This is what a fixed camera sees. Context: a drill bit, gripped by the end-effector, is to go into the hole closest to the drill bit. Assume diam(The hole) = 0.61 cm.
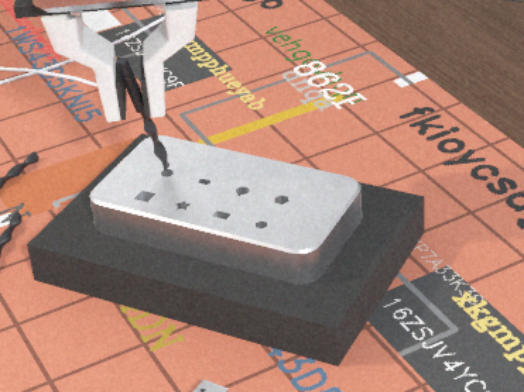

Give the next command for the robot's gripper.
Swing the drill bit's top 12° to the right and 3° away from the viewer, pivoting on its bottom. Move the drill bit 0.7 mm toward the viewer. Then push it straight in.
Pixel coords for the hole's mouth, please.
[167, 172]
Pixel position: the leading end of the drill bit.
[166, 166]
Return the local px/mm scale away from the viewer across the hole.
1.2
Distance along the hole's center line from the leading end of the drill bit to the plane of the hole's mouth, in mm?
2.9 mm
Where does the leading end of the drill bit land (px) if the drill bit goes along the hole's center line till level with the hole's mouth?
[167, 172]
